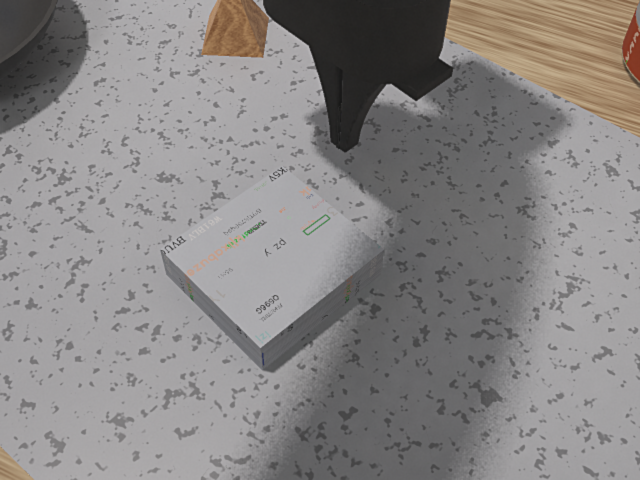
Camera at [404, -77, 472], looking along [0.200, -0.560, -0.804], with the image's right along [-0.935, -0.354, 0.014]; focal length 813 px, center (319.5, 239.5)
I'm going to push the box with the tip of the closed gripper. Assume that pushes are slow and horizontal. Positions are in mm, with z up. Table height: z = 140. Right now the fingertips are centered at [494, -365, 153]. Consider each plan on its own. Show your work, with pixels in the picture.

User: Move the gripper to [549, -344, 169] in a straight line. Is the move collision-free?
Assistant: Path of the gripper's tip: [344, 143] to [231, 120]
Height above the table: 13 mm to 29 mm
Nothing is in the way.
Answer: Yes.

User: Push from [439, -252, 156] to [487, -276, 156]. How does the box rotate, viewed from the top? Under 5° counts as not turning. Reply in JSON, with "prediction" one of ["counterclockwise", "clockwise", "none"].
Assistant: Center of mass: [273, 262]
Path: [376, 345] to [294, 272]
Looking along the push, its line passes 1 mm right of the center of mass.
That leaves almost no lever to turn it.
Answer: {"prediction": "none"}

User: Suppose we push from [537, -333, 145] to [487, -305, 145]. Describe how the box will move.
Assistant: Center of mass: [273, 262]
Path: [247, 173] to [316, 239]
Looking along the push, its line passes 28 mm left of the center of mass.
Pushing on the left turns it clockwise.
Answer: It slides, and turns clockwise by about 35° (seen from above).

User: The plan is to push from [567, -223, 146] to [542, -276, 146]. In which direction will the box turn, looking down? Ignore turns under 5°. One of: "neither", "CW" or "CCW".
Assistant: Center of mass: [273, 262]
Path: [92, 319] to [189, 249]
Looking along the push, its line passes 36 mm left of the center of mass.
Pushing on the left turns it clockwise.
Answer: CW

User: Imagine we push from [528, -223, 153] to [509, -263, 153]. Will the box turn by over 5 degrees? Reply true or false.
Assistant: Center of mass: [273, 262]
Path: [165, 338] to [241, 282]
The line of the push goes through the center of mass.
That leaves almost no lever to turn it.
Answer: false

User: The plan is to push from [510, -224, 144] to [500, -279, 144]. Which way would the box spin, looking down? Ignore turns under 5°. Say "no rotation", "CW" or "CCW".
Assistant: Center of mass: [273, 262]
Path: [204, 359] to [272, 272]
The line of the push goes through the center of mass.
That leaves almost no lever to turn it.
Answer: no rotation
